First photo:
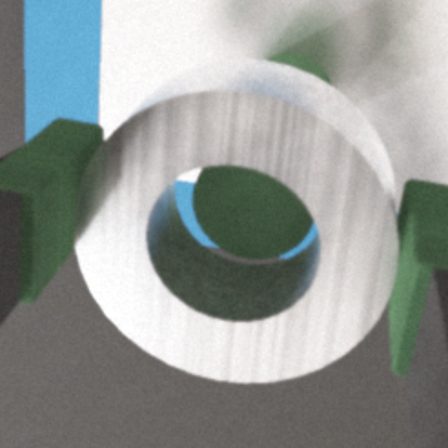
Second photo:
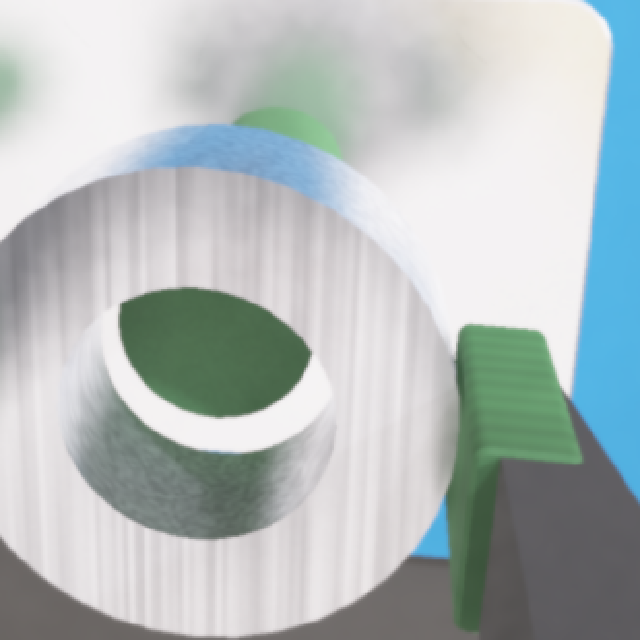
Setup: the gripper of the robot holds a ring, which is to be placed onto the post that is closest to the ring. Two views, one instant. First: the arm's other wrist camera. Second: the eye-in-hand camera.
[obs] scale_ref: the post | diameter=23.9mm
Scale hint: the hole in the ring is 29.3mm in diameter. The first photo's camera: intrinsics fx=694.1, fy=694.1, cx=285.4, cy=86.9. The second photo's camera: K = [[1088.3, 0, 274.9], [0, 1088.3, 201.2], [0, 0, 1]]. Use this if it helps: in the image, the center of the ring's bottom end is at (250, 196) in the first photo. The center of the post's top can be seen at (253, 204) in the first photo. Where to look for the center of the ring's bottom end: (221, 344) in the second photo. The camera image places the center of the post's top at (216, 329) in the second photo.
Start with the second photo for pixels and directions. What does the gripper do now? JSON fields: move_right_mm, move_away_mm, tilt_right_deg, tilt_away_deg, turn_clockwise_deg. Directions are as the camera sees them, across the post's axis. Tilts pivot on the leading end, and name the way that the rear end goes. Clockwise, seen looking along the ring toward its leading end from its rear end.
{"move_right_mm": -1.2, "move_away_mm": -1.5, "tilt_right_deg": 0, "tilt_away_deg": 0, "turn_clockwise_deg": 0}
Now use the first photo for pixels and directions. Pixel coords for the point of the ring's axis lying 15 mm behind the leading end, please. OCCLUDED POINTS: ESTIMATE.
(235, 236)
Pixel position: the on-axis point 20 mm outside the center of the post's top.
(234, 261)
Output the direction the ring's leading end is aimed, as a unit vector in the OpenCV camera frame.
[0.12, -0.30, 0.95]
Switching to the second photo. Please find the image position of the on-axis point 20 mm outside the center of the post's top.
(184, 409)
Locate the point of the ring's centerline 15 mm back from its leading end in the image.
(200, 403)
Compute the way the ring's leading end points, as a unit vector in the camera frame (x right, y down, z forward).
[0.10, -0.30, 0.95]
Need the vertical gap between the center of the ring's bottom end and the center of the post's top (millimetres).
0.4 mm
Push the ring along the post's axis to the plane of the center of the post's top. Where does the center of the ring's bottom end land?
(221, 343)
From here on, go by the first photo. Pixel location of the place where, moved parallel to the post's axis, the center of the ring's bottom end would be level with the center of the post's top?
(250, 195)
